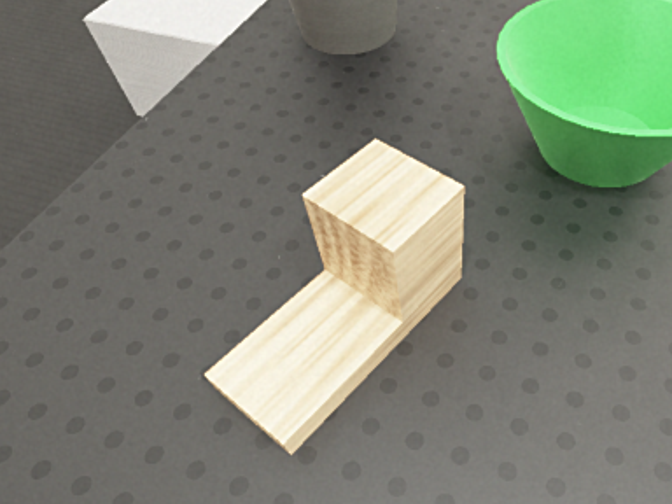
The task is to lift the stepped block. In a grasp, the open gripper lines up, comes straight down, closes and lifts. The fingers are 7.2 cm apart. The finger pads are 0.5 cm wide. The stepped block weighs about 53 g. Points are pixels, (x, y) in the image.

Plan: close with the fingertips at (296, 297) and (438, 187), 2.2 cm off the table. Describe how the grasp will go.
It's held firmly, and lifts cleanly.
